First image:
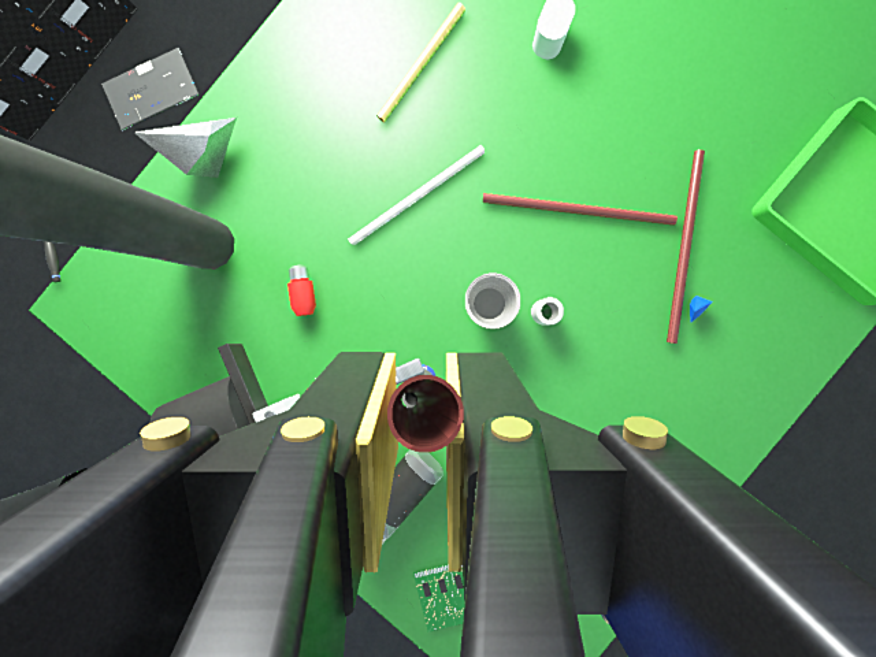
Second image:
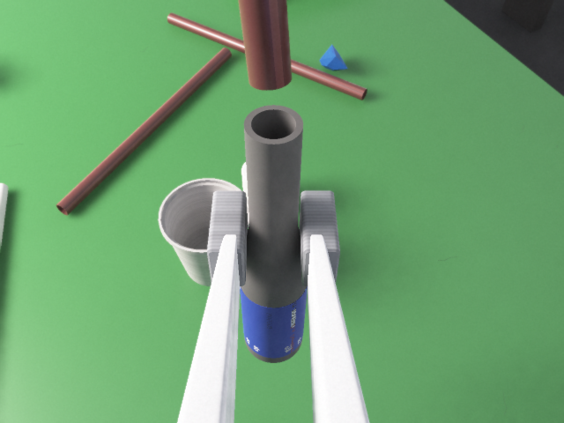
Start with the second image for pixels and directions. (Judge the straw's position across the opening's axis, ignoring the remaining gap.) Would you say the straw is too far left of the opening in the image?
Yes

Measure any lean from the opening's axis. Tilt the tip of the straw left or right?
Left

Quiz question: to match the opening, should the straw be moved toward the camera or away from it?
Away from it

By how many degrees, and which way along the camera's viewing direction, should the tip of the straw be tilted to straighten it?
7° away from the camera

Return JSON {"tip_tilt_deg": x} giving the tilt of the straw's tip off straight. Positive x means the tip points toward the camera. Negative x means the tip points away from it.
{"tip_tilt_deg": 7}

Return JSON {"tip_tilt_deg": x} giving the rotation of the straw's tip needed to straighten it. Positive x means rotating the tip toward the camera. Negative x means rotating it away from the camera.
{"tip_tilt_deg": -7}
